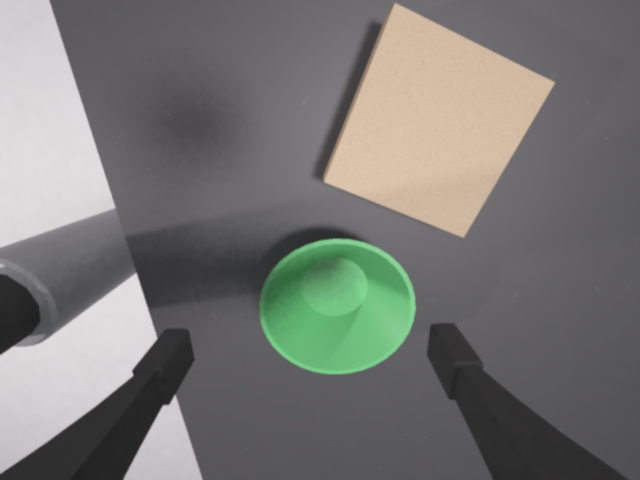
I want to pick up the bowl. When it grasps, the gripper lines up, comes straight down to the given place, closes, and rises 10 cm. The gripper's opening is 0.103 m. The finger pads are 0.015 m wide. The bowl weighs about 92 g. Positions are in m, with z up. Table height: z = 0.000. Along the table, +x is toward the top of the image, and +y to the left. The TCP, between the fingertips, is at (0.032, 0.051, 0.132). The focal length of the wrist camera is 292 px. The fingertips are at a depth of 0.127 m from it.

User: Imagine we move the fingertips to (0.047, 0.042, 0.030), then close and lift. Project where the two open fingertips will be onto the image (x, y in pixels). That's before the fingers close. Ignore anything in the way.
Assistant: (257, 237) and (394, 234)

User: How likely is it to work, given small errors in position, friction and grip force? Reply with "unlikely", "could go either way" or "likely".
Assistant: unlikely

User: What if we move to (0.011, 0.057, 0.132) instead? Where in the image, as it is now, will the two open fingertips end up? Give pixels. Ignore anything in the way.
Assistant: (185, 382) and (408, 377)

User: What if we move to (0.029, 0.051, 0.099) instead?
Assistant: (217, 309) and (406, 305)

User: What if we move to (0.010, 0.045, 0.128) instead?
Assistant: (215, 377) and (432, 373)
